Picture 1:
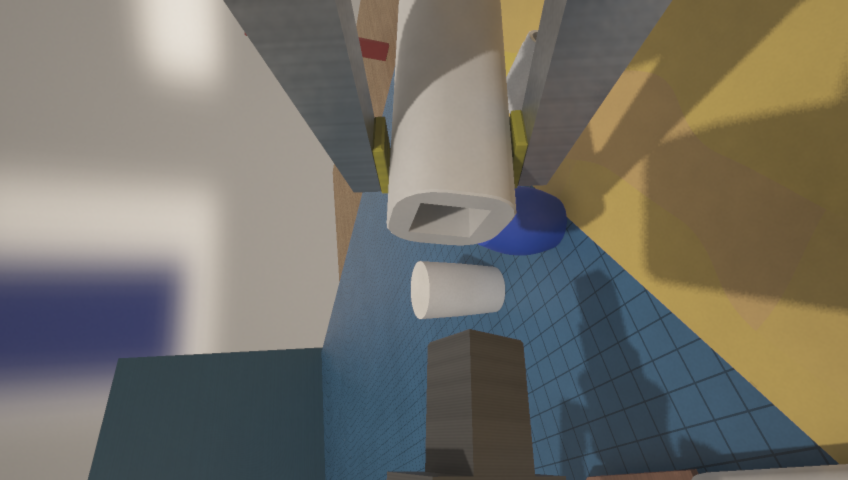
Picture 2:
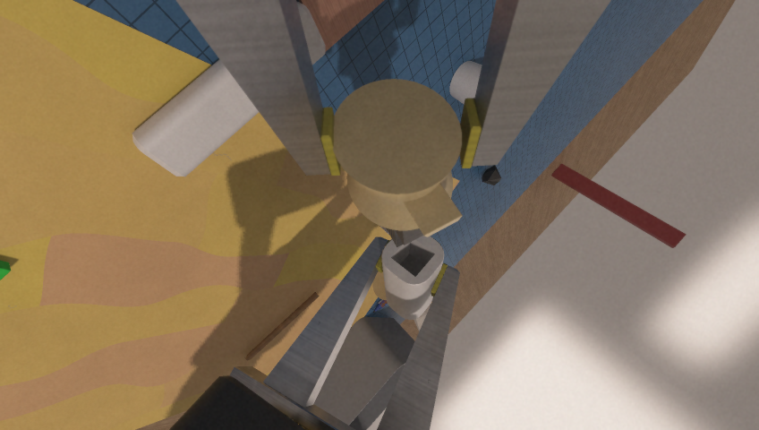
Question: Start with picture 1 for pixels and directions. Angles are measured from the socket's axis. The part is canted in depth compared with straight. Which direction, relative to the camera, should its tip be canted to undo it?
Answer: Toward the camera
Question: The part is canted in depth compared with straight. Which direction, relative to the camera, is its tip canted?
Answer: Away from the camera
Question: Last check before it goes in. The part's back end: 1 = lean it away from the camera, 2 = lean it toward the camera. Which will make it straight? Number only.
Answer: 1
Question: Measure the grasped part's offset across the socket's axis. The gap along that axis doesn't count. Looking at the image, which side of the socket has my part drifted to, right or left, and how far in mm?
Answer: Right, 5 mm
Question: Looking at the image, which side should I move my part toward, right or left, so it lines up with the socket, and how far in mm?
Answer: Left, 5 mm
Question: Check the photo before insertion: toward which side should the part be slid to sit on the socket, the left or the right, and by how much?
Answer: The left, 5 mm
